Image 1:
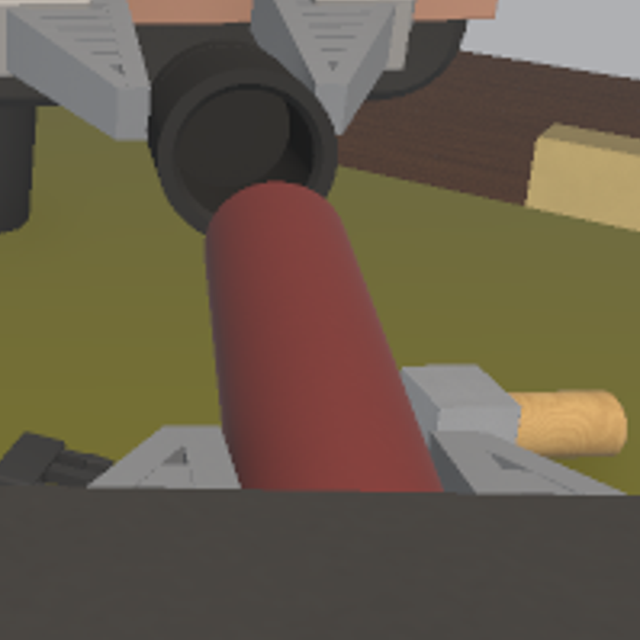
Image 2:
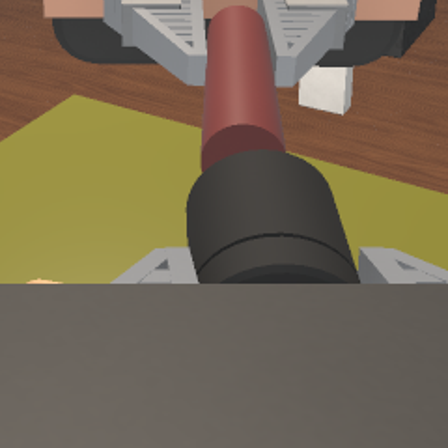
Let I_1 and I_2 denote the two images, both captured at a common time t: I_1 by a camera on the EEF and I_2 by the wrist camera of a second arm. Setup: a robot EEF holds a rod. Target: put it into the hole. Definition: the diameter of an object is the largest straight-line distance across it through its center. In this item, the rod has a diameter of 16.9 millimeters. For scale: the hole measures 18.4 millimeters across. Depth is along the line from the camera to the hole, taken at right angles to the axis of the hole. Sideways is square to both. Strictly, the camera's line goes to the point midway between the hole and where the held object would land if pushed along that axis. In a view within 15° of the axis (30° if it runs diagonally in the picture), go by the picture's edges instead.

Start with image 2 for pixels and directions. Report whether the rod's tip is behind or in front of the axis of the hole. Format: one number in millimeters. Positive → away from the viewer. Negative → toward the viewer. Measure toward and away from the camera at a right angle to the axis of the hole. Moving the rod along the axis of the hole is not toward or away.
+6
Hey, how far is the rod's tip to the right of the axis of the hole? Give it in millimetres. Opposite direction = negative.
-1
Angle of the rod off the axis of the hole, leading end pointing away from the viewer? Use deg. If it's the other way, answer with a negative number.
-6
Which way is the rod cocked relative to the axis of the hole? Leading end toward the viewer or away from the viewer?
Toward
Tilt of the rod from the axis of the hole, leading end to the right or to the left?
Left
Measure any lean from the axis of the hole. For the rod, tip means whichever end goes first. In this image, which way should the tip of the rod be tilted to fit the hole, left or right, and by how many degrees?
Right, 3 degrees
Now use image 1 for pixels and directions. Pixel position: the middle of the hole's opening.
[247, 157]
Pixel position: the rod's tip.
[275, 248]
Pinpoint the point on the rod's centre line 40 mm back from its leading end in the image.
[316, 423]
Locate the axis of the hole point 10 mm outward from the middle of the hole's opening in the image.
[259, 175]
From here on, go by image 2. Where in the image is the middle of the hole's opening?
[259, 210]
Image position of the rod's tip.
[243, 162]
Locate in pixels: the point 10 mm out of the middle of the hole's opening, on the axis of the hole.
[253, 175]
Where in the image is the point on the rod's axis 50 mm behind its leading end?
[238, 68]
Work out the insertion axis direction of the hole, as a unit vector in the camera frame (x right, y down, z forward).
[-0.07, 0.46, -0.89]
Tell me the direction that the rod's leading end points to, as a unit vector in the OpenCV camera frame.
[-0.14, 0.36, -0.92]
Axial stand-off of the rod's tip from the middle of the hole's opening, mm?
22 mm
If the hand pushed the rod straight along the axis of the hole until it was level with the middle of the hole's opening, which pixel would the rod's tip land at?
[255, 237]
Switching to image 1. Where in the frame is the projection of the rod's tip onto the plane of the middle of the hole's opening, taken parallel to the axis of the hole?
[247, 199]
